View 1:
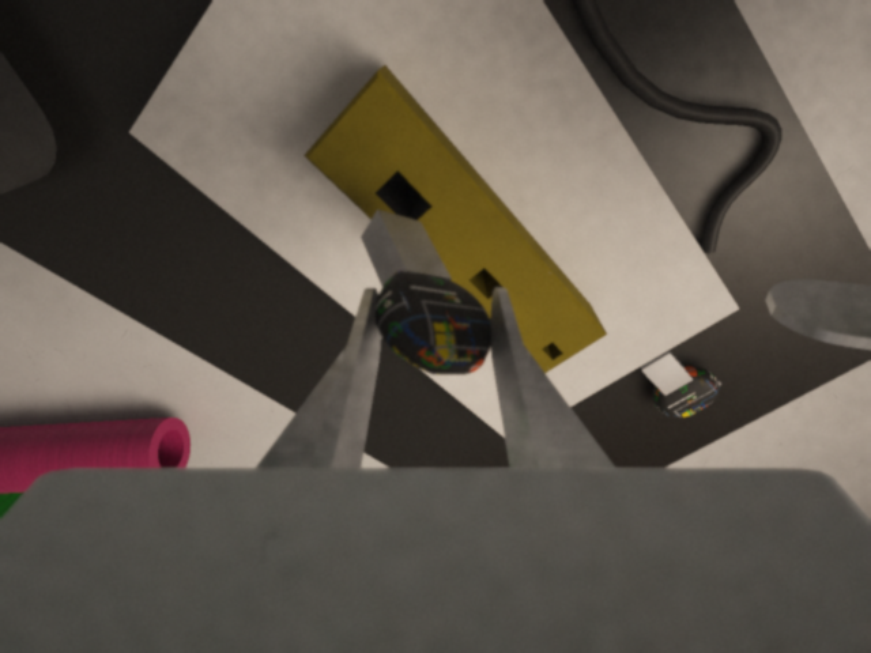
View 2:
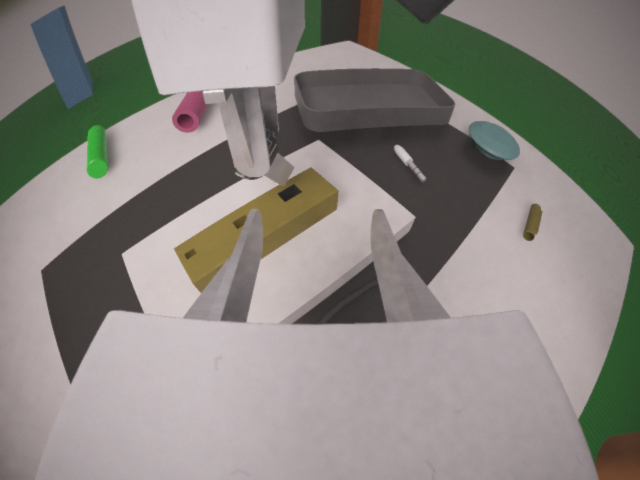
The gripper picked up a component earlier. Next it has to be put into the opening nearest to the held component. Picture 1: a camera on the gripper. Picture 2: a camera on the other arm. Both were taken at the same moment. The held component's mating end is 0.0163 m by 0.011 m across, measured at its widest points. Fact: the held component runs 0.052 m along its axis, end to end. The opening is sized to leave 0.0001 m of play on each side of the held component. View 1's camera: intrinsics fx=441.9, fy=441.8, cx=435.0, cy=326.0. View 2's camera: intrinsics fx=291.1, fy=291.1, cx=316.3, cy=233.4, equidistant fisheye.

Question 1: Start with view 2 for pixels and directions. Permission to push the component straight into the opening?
No. Swing the component's tail end 26° to the right and 19° further from the camera, pivoting on its tip. Roll it 15° clockwise, as seen from its tail end. Shift the component 2.7 mm to the right and 3.9 mm nearer to the camera. Then push it straight in.
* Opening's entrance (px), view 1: (403, 200)
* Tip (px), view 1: (390, 228)
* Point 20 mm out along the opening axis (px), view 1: (399, 221)
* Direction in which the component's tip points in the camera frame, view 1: [-0.38, -0.78, 0.50]
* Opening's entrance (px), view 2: (289, 192)
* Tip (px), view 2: (284, 174)
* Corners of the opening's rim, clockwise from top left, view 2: (276, 193), (294, 183), (302, 191), (285, 202)
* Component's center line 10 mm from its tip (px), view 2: (277, 169)
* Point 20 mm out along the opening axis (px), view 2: (287, 174)
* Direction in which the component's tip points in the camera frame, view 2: [0.38, 0.19, 0.91]
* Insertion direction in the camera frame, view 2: [-0.01, 0.56, 0.83]
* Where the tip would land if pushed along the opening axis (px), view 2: (285, 189)
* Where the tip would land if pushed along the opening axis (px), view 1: (394, 209)

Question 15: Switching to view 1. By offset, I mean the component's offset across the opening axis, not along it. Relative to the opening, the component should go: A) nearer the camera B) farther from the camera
A

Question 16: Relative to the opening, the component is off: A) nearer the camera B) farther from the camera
B

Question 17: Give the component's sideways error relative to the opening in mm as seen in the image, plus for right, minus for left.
-2.4 mm
